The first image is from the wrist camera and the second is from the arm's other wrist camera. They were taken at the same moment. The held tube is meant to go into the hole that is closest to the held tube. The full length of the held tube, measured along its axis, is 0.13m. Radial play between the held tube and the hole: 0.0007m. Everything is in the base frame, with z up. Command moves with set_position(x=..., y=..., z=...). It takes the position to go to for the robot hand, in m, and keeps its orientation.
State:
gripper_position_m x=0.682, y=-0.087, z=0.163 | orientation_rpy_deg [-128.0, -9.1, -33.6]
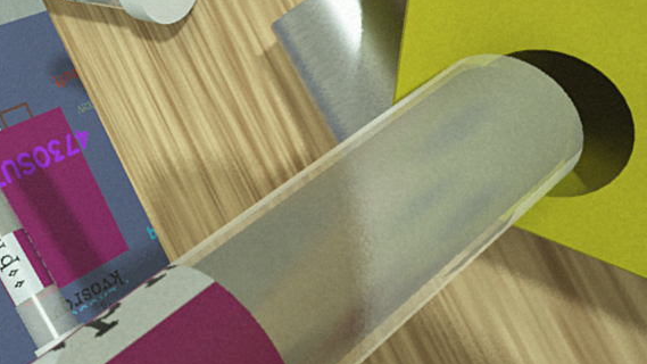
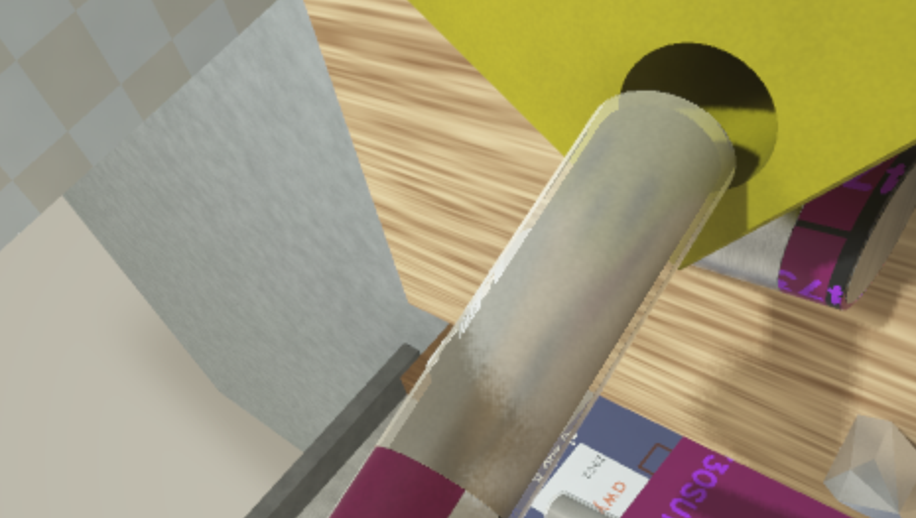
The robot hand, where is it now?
x=0.682, y=-0.087, z=0.163

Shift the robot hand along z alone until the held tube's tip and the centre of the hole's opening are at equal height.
set_position(x=0.682, y=-0.087, z=0.160)

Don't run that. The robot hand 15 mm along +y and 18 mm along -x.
set_position(x=0.664, y=-0.072, z=0.163)
